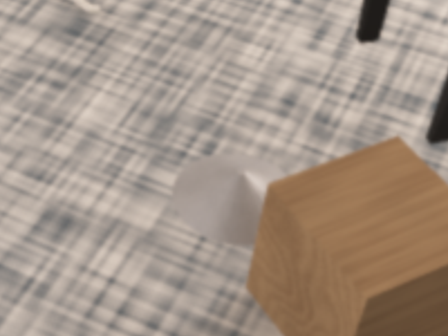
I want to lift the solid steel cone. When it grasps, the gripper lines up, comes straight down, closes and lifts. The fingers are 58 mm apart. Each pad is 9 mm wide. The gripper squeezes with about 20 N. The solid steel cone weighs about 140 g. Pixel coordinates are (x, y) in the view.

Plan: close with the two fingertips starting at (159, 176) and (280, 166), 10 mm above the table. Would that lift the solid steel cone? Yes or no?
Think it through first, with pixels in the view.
Way in: clear.
The fingers overlap it by 6 mm from their tips.
They meet a corner or a slope.
That's too steep for friction to hold.
Answer: No
